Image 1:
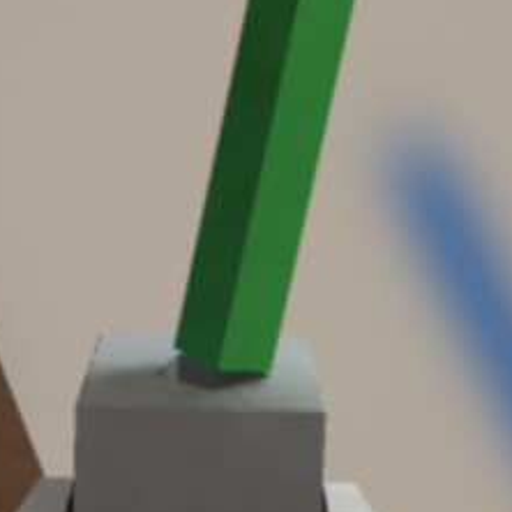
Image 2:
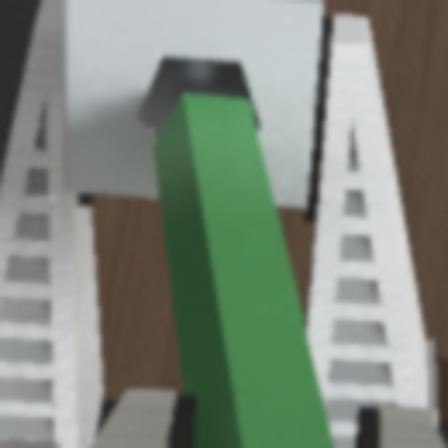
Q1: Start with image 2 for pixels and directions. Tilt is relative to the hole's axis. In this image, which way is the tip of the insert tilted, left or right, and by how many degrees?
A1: Left, 10 degrees
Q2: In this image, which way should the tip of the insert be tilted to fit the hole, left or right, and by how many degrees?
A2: Right, 10 degrees
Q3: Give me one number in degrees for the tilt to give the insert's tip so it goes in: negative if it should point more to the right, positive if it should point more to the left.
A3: -10°
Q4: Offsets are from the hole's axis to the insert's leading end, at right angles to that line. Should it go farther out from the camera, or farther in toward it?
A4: Farther in toward the camera, 2.1 mm.
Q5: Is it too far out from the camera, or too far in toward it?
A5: Too far out from the camera, 2.1 mm.
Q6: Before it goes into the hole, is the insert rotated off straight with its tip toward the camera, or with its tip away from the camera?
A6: It's rotated with its tip away from the camera.
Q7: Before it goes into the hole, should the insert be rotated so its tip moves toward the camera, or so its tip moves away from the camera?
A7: It should be rotated so its tip moves toward the camera.
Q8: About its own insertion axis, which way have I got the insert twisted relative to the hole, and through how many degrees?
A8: Clockwise, through 7 degrees.
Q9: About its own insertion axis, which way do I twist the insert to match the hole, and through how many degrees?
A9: Counterclockwise, through 7 degrees.
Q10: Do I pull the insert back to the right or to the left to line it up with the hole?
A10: left
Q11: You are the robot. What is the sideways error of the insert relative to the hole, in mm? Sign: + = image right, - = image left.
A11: +1.6 mm
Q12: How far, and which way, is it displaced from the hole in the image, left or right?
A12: 1.6 mm right
